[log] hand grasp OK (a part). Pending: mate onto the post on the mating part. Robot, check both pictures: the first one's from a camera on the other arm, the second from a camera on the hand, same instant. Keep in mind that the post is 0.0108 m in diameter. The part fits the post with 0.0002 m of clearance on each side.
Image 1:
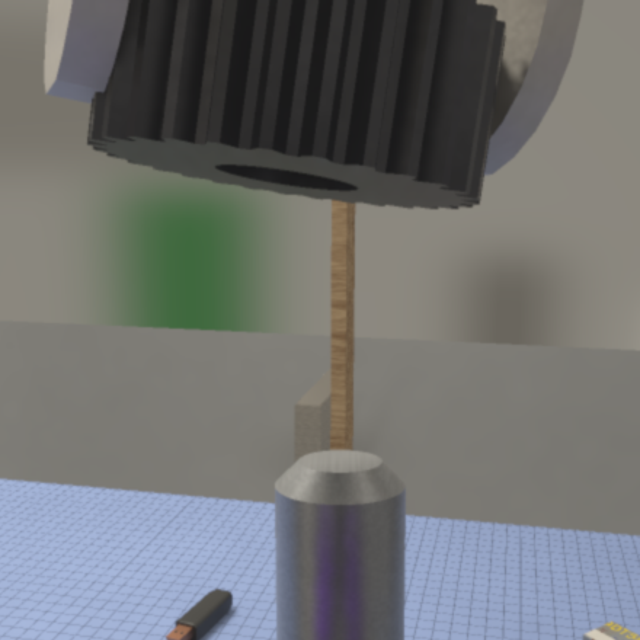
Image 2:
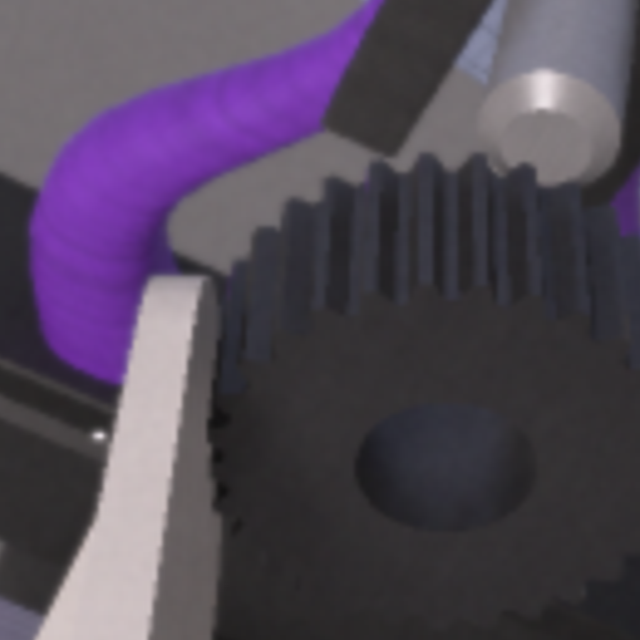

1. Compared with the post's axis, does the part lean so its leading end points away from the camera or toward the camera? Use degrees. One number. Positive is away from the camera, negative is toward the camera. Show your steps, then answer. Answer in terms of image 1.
If it were straight, the part would be seen about 94° from end-on
It's seen about 96° from end-on
Its back end leans 96 - 94 = 2° away from the camera, so its leading end points toward the camera
So: -2

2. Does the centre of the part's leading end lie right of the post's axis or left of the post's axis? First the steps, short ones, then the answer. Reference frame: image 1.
Leading end at (287, 178), post at (340, 460)
Gap along the axis ≈ 22.5 mm
Pushed straight on, it lands at (289, 464)
Its miss has a component of 50.9 px left
Scale that way ≈ 12.36 px/mm
Offset = 50.9 / 12.36 = 4.1 mm
So: left

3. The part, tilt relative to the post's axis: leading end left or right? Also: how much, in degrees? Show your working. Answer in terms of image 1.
Leading end at (287, 178)
10 mm back along its center line: (304, 45)
If it were straight, that would be at (285, 42)
The difference has a component of 18.9 px right
At about 13.3 px/mm, that's 18.9 / 13.3 = 1.4 mm
Its back end leans asin(1.4 / 10) = 8° that way, so its leading end points left
So: left, 8°
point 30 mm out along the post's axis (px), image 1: (340, 80)
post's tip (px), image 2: (546, 147)
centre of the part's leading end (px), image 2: (445, 332)
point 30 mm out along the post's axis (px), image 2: (494, 424)
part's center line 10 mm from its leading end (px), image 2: (445, 440)
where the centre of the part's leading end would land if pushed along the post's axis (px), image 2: (490, 134)
